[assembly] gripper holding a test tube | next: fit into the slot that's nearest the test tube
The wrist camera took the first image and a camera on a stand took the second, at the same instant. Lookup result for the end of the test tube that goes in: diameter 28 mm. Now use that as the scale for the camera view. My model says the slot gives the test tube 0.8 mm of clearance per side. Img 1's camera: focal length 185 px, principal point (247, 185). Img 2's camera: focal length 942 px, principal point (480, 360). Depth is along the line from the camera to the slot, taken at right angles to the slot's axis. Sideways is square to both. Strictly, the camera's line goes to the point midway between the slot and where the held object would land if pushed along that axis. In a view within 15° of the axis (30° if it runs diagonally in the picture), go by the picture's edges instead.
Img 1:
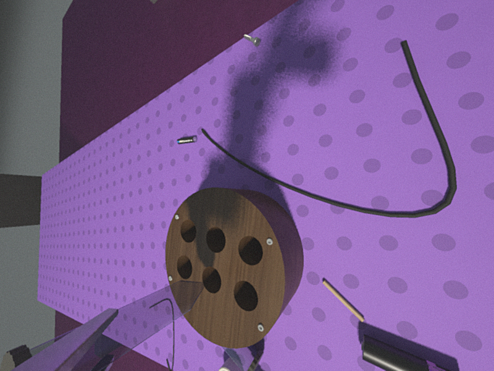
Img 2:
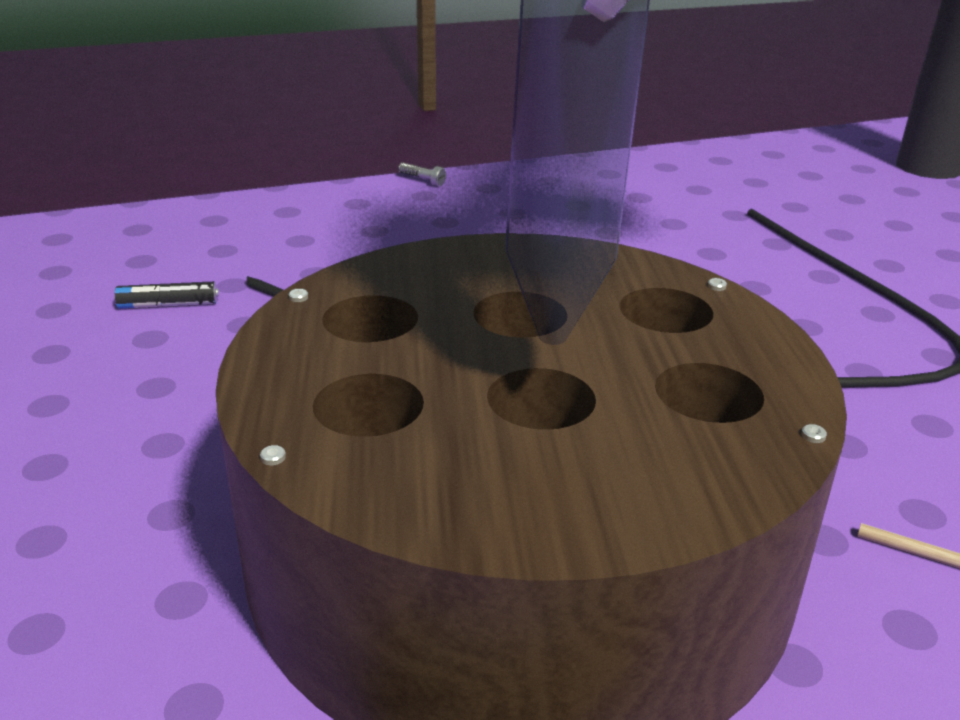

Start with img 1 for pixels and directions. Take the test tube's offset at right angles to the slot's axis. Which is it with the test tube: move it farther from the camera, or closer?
Move it farther from the camera, 2.6 mm.
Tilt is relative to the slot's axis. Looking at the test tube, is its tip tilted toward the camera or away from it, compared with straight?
away
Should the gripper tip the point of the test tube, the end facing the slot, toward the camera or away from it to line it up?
Toward the camera
